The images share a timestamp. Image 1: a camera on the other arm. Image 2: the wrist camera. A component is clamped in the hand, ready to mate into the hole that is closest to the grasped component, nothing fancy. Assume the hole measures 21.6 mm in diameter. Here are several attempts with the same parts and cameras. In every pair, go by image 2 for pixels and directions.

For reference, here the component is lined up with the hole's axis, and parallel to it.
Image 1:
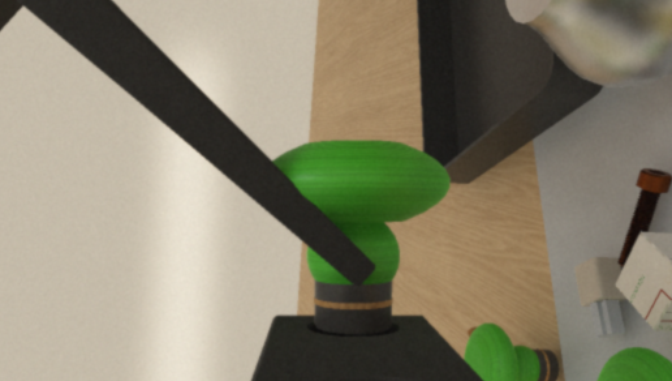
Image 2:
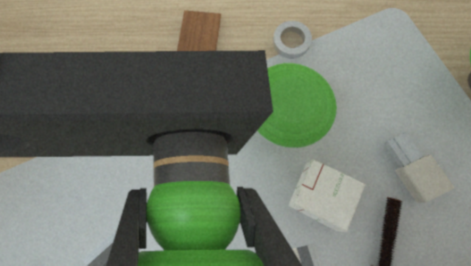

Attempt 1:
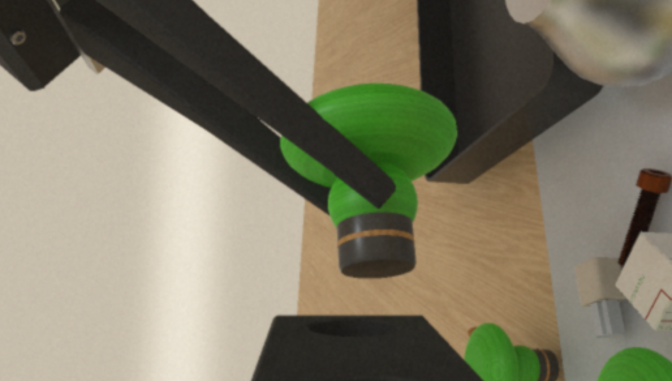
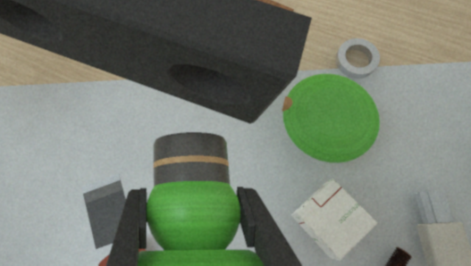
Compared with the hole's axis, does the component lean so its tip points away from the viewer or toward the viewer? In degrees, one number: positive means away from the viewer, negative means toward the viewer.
2
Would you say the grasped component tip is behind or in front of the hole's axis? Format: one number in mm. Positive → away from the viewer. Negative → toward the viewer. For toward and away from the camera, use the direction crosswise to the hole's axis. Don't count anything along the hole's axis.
6.0

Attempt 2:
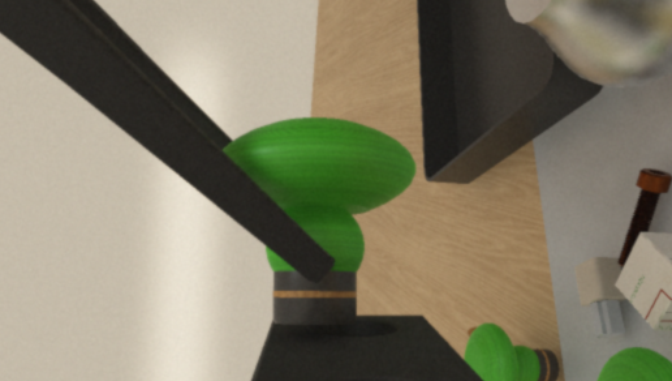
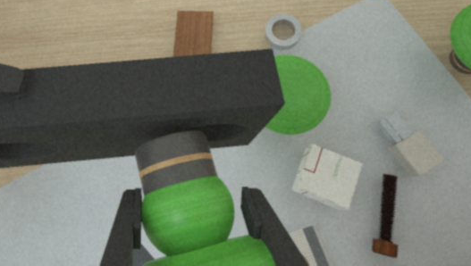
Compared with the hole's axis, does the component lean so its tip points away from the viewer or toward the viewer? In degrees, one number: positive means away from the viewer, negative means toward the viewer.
-1
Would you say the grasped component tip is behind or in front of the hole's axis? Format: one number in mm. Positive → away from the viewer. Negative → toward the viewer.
-10.6
